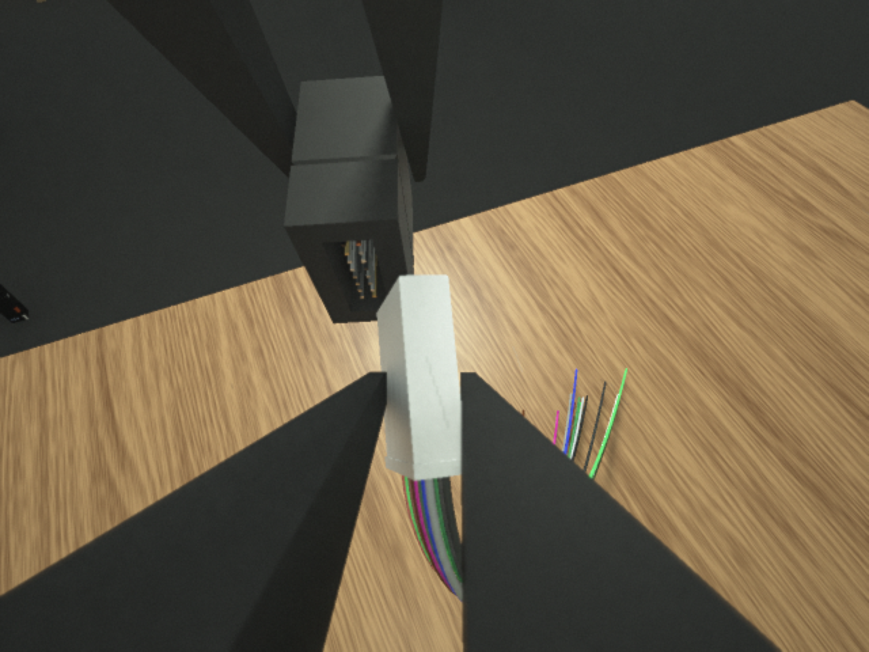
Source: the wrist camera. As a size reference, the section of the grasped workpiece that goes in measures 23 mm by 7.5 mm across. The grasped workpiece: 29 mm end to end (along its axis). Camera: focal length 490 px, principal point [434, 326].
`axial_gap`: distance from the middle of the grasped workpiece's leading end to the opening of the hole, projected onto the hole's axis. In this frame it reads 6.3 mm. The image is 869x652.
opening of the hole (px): [360, 280]
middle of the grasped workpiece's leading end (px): [408, 295]
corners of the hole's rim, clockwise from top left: [322, 242], [372, 239], [390, 309], [350, 312]
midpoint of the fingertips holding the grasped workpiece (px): [423, 385]
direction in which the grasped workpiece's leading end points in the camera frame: [-0.09, -0.98, 0.19]
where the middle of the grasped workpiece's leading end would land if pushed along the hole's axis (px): [407, 264]
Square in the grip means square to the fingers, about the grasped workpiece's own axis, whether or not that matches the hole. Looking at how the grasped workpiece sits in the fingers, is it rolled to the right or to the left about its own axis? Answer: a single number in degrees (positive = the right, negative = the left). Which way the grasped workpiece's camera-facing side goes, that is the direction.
+17
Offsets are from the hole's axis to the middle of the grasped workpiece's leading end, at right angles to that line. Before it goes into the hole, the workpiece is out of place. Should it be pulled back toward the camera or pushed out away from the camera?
Pushed out
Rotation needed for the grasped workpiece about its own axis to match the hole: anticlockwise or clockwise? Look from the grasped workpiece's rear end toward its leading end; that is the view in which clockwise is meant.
anticlockwise
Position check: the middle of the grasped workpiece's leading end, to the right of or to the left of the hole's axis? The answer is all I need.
right
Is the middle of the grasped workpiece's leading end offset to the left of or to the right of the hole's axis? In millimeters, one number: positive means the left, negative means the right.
-8.4
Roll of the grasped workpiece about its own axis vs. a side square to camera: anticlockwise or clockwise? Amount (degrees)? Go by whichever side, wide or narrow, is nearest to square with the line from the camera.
clockwise, 13°
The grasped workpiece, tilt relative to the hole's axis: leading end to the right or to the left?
left
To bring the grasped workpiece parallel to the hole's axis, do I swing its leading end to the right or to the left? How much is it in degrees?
right, 4°
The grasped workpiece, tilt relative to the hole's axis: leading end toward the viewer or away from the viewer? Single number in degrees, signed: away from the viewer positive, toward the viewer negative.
-16
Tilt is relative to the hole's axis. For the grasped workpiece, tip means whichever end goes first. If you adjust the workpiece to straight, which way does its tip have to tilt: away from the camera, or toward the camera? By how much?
Away from the camera, 16 degrees
